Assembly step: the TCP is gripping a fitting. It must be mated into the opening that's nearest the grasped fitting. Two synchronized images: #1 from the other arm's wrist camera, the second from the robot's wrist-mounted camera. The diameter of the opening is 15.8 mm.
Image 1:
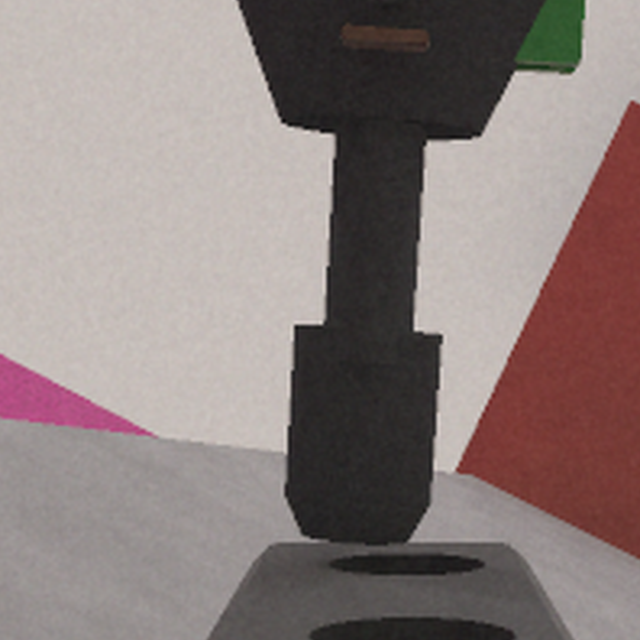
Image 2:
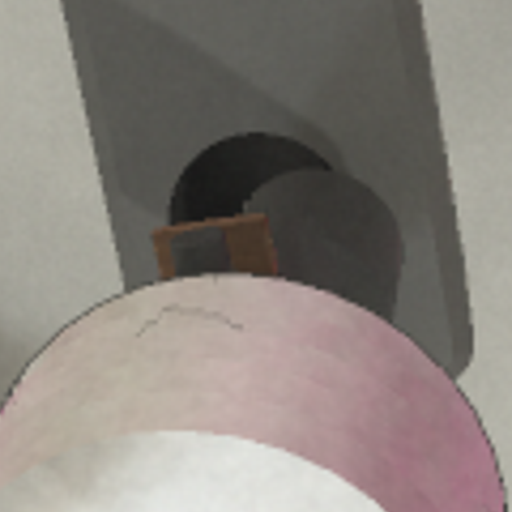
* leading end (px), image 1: [355, 536]
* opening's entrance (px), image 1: [406, 563]
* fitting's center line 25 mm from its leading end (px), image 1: [371, 283]
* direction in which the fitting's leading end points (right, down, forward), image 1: [-0.07, 0.99, 0.14]
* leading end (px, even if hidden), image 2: [320, 237]
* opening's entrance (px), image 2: [259, 219]
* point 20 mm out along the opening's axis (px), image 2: [246, 301]
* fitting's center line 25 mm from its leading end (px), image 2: [289, 344]
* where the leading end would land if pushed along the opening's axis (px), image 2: [320, 228]
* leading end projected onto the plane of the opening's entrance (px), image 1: [355, 561]
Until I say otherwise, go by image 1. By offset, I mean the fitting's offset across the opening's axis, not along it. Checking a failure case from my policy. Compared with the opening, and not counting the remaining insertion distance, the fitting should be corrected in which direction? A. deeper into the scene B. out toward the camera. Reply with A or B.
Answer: B
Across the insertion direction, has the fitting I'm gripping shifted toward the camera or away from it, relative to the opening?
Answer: It has shifted away from the camera.
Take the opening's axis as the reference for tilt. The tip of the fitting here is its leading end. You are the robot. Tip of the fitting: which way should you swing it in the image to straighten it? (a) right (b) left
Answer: a
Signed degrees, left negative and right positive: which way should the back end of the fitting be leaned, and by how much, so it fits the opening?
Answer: -4°
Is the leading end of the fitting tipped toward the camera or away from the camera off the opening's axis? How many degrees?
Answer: away, 1°
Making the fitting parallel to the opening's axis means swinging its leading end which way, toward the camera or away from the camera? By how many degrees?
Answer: toward, 1°
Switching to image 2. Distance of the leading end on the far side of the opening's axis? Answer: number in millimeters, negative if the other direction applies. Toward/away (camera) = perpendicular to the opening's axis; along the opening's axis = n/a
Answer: 0
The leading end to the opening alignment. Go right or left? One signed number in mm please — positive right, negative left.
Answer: -5
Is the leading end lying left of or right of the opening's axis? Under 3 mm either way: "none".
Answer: right
